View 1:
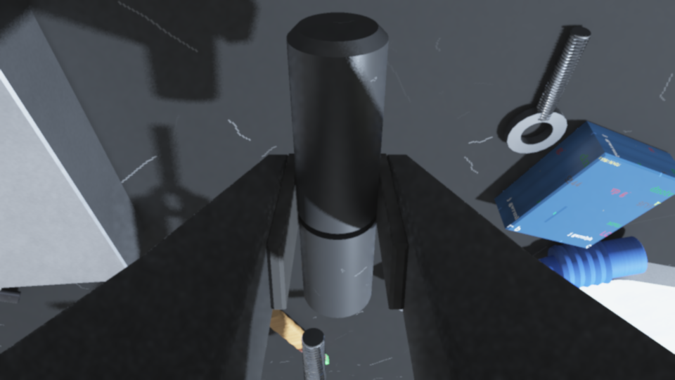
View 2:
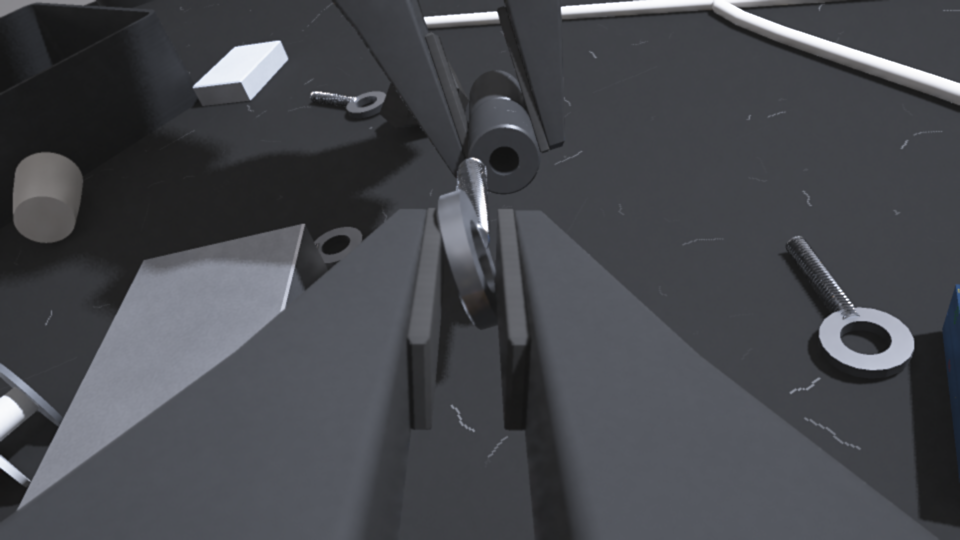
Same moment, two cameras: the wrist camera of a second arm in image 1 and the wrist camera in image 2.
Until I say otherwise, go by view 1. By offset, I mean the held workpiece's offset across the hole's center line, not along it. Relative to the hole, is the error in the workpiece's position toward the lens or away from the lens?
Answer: Toward the lens

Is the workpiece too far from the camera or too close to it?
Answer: Too close to the camera, by 3.2 mm.

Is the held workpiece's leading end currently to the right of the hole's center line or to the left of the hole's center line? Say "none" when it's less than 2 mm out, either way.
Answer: left

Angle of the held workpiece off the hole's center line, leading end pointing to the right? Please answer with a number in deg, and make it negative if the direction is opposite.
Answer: 0

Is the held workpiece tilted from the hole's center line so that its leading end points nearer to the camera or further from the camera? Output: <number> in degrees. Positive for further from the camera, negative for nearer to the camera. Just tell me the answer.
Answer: 0
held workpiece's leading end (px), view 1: (312, 337)
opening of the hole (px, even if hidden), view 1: (337, 291)
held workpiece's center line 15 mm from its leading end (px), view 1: (315, 376)
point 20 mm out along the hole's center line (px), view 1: (337, 348)
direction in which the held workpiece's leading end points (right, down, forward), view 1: [0.00, -0.78, -0.62]
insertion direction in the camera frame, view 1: [0.00, -0.78, -0.62]
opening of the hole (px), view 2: (504, 160)
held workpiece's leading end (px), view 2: (472, 171)
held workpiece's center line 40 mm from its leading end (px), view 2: (471, 282)
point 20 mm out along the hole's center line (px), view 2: (509, 200)
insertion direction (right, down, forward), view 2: [-0.01, -0.45, 0.89]
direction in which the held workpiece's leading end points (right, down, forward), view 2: [-0.01, -0.45, 0.89]
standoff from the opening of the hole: 10.6 mm
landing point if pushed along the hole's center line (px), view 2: (472, 152)
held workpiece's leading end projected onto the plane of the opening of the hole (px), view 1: (311, 304)
